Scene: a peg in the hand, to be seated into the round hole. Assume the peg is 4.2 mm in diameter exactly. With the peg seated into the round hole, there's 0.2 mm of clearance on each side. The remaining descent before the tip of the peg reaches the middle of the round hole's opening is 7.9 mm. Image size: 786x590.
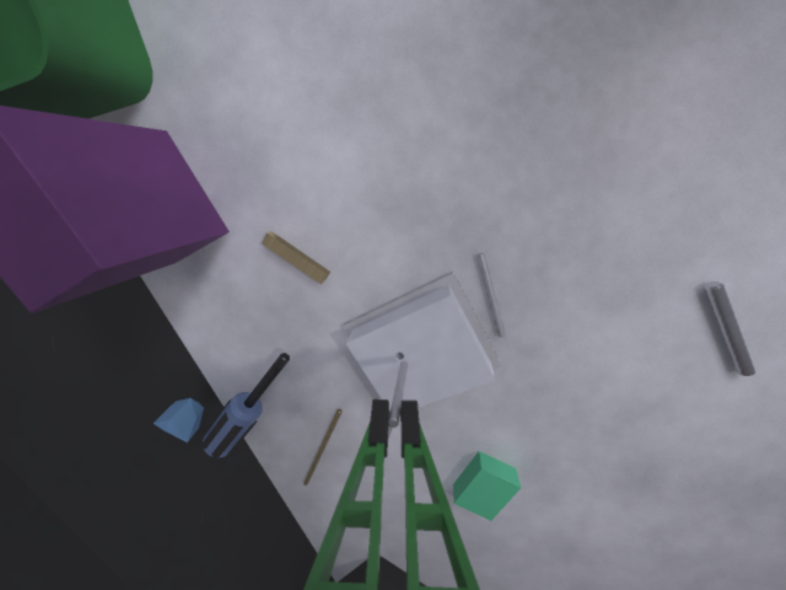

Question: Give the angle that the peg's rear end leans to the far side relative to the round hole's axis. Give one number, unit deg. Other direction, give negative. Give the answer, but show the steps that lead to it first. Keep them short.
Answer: If it were straight, the peg would be seen about 34° from end-on
It's seen about 26° from end-on
Its rear end leans 34 - 26 = 8° to the near side, so its tip points to the far side
So: -8

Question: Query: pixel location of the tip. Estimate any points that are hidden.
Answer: (404, 364)

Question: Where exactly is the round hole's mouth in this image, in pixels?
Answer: (399, 356)

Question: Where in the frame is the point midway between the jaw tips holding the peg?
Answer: (394, 406)

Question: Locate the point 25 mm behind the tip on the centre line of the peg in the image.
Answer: (399, 387)

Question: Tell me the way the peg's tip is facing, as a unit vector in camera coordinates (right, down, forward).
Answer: [0.14, -0.20, 0.97]

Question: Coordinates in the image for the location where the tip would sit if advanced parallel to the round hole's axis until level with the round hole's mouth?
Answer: (405, 356)
